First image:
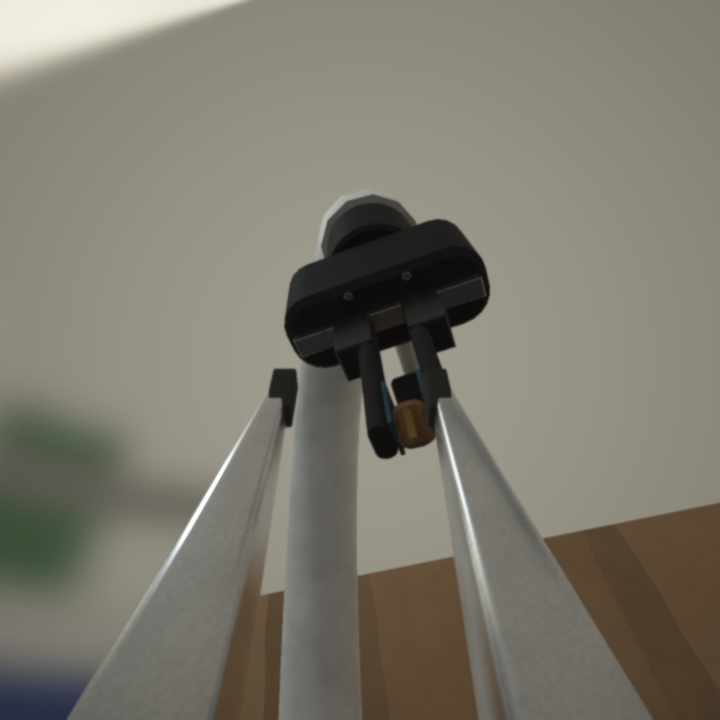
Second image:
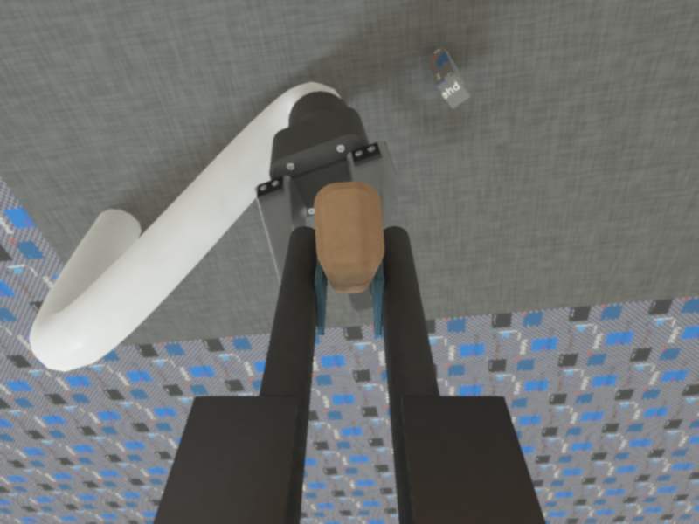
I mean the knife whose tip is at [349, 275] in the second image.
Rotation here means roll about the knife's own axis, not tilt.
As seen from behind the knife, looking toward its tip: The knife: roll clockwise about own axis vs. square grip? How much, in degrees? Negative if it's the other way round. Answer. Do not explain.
-4
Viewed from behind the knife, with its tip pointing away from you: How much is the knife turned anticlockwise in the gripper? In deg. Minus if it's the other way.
4
